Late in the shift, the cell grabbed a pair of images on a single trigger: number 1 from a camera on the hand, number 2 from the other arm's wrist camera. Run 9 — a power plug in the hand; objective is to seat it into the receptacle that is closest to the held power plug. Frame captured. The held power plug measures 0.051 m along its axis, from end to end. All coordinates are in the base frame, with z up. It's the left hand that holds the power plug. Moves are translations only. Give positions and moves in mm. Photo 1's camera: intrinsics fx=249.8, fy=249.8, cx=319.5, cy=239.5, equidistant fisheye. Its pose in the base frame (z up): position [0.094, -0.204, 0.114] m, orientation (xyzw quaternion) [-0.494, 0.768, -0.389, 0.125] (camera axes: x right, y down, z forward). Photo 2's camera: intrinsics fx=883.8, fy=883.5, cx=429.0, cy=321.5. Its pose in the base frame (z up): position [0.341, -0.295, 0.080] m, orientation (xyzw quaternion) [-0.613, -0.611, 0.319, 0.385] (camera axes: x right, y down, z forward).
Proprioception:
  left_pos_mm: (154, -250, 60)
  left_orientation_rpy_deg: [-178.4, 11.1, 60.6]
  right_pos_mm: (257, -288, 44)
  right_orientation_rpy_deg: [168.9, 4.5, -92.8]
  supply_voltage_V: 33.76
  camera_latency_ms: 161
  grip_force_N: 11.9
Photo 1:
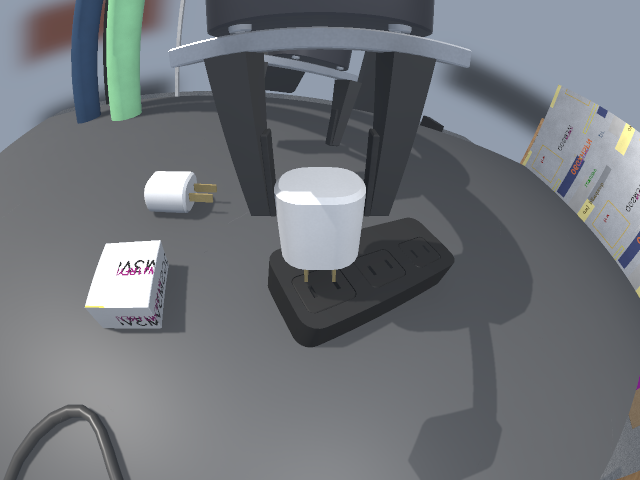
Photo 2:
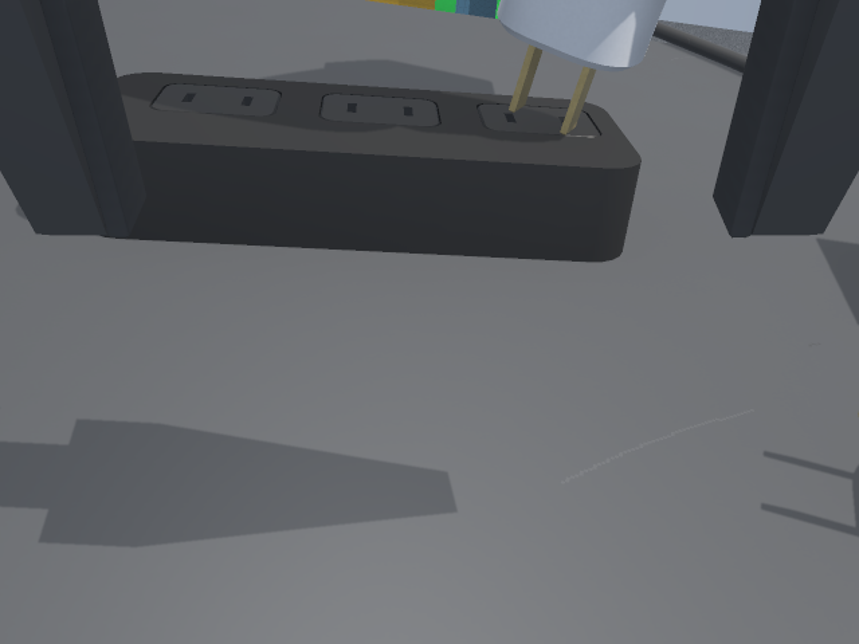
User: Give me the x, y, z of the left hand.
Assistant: (154, -250, 60)

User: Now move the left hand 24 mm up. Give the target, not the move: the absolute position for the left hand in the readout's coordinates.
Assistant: (154, -250, 84)
